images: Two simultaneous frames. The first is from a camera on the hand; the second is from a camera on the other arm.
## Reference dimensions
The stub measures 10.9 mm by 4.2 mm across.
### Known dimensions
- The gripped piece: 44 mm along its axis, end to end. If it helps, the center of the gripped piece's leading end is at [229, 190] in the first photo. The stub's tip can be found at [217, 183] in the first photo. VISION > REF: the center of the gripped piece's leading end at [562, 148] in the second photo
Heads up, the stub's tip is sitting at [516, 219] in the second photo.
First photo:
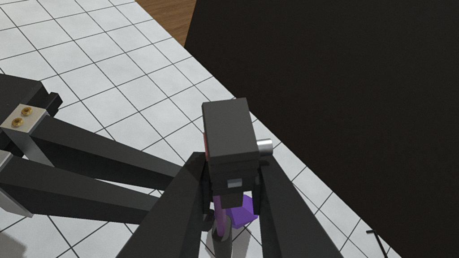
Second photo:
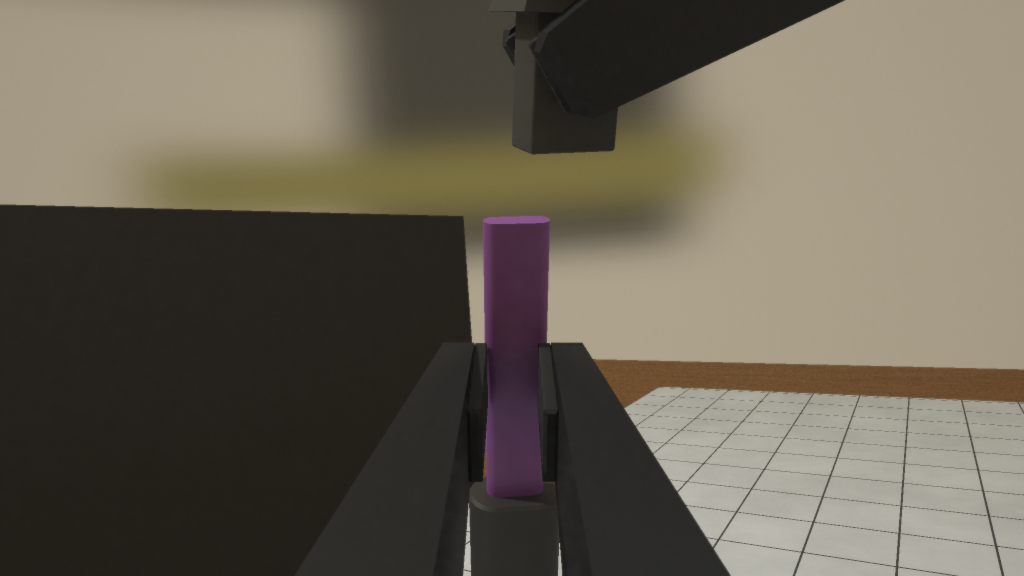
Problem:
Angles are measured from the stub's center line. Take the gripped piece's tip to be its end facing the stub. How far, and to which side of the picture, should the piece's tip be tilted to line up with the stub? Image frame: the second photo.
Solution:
2° to the right
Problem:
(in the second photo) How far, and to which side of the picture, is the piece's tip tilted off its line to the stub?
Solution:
2° to the left
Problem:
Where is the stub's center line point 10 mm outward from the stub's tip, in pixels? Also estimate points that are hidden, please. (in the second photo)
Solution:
[516, 157]
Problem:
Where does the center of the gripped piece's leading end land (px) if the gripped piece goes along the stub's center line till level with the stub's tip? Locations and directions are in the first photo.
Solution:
[229, 201]
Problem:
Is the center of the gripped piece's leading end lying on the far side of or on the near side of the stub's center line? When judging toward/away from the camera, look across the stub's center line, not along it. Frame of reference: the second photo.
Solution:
far side
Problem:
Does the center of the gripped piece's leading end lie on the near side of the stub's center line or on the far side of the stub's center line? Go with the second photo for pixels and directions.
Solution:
far side
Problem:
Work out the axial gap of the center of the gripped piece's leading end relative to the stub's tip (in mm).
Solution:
10.1 mm
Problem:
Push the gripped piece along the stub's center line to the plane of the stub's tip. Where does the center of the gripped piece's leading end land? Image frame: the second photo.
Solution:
[560, 208]
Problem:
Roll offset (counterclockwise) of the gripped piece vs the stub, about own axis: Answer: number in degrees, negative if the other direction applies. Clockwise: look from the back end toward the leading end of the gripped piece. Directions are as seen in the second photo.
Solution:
17
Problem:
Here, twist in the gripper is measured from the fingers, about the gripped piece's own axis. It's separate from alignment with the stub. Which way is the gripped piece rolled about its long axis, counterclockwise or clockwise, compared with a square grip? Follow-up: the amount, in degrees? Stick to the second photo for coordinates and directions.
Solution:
counterclockwise, 10°
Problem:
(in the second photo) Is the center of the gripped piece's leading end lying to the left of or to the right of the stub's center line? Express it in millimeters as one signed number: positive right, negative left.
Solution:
7.3
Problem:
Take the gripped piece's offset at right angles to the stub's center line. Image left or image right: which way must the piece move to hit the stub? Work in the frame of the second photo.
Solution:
Image left
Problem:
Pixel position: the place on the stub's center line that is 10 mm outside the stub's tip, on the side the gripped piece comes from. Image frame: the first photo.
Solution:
[216, 171]
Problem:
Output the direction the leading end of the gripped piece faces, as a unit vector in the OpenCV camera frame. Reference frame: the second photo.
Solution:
[-0.03, 0.93, 0.37]
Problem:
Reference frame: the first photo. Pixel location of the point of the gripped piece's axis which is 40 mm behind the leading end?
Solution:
[229, 133]
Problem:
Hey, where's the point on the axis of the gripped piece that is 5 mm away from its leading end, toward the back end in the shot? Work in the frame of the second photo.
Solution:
[564, 117]
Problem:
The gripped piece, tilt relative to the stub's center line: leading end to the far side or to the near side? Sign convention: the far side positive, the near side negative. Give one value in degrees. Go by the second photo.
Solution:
-1
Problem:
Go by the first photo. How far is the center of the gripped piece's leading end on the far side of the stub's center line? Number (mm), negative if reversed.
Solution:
-9.4
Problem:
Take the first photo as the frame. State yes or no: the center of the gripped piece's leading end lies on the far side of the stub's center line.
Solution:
no
